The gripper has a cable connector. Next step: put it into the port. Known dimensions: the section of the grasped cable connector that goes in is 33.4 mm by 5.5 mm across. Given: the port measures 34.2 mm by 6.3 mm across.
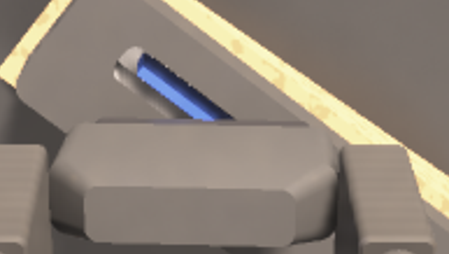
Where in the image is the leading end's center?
[202, 136]
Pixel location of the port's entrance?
[207, 122]
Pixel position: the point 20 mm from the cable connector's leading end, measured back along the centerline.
[195, 182]
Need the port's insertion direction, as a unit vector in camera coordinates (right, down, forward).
[-0.02, -0.17, 0.99]
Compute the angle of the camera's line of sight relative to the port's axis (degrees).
17
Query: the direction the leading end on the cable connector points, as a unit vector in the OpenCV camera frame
[0.06, -0.19, 0.98]
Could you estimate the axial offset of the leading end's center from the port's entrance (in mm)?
3
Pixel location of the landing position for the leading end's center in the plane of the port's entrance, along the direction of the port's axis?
[202, 129]
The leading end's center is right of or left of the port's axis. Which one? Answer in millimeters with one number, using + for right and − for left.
-1
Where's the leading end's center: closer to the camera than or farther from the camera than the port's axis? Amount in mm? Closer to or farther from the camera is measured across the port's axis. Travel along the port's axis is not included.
1 mm farther
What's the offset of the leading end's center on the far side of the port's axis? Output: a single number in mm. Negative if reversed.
1
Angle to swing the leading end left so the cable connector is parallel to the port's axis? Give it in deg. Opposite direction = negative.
5
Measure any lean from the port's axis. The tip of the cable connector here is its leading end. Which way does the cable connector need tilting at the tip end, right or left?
Left
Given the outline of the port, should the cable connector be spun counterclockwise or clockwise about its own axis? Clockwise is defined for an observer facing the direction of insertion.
clockwise
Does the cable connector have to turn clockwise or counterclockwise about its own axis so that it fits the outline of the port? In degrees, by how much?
38° clockwise
